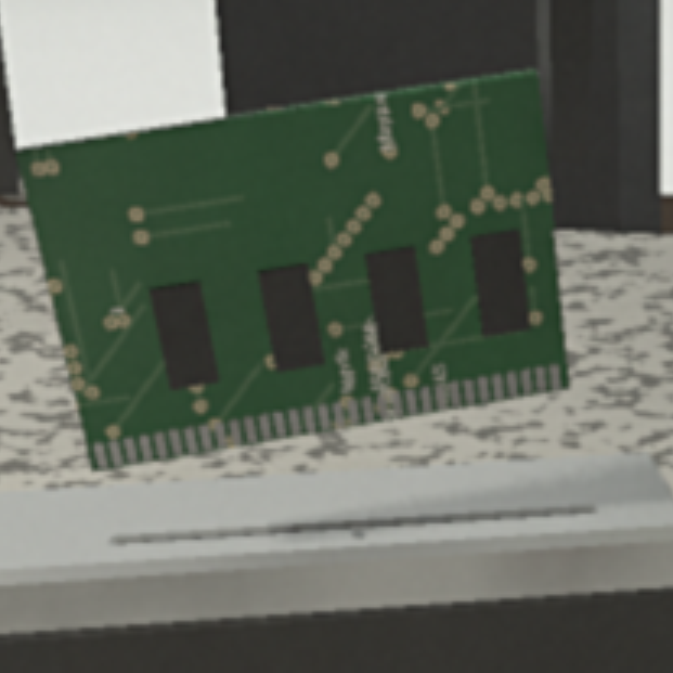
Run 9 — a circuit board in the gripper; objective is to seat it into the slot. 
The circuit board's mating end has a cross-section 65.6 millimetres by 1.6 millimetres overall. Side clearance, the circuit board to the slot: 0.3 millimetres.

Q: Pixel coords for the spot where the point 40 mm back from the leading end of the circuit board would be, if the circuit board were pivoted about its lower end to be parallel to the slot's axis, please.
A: [312, 126]
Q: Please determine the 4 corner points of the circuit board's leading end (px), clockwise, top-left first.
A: [100, 466], [559, 386], [562, 391], [101, 471]
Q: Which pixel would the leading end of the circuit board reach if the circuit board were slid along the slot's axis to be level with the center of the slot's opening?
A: [341, 527]
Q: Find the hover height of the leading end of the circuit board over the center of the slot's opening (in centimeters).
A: 1.42 cm
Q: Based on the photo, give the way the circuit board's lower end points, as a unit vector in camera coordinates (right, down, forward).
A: [0.08, 0.83, 0.55]
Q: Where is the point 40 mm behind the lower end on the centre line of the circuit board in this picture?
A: [285, 136]
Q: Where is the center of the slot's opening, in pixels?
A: [356, 524]
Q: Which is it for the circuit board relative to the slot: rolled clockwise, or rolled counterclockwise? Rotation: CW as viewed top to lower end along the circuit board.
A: counterclockwise
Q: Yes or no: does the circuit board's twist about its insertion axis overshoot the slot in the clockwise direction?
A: No
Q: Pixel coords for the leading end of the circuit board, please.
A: [334, 428]
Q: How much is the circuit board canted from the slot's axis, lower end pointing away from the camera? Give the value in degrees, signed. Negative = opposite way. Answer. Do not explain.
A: +6.5
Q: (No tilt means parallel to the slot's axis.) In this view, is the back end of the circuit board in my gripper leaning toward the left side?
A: Yes
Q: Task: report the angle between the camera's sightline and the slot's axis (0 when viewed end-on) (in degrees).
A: 70.2 degrees
